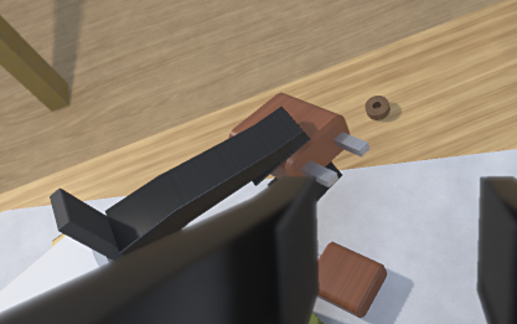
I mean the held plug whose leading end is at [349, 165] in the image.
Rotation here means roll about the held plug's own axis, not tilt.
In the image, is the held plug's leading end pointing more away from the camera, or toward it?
Toward
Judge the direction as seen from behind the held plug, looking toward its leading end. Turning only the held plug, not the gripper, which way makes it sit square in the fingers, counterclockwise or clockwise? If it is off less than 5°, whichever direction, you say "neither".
Clockwise
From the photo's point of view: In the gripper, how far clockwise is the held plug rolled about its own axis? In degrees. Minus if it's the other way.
16
